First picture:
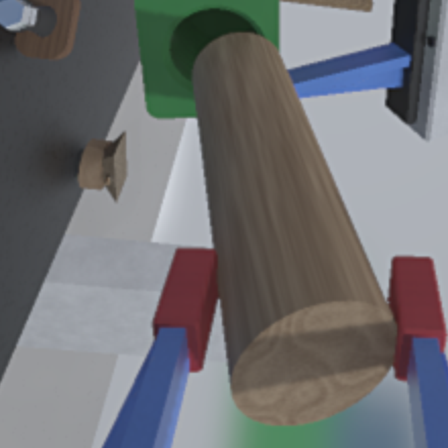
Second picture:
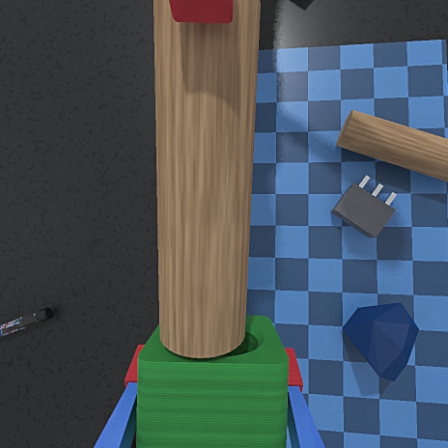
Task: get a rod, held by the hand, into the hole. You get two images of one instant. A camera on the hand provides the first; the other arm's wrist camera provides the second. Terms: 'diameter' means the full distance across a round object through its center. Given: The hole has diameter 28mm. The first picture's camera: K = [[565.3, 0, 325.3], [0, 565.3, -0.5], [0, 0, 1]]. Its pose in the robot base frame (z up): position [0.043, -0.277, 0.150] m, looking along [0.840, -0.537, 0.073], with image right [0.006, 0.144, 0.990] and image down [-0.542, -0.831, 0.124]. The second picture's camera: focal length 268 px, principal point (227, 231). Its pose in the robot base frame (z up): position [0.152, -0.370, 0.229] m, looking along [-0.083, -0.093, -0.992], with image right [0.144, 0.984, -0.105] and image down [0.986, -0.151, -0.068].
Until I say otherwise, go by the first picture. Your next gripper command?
Tilt the rod's back end 10 degrees left, pivoting on its tip. Shift the rod 8 mm left and 4 mm towards the camera. Then slide it straight in.
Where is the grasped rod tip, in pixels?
(238, 73)
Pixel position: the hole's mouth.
(215, 52)
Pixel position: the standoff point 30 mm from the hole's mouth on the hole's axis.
(206, 108)
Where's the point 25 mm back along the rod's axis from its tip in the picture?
(251, 120)
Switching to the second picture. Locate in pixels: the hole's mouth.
(218, 334)
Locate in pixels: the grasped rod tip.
(203, 330)
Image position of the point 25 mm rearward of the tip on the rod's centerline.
(204, 257)
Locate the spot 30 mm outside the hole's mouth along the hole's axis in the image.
(221, 251)
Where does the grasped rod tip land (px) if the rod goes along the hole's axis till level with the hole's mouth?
(202, 343)
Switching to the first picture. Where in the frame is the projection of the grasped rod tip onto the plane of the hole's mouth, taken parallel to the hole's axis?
(239, 66)
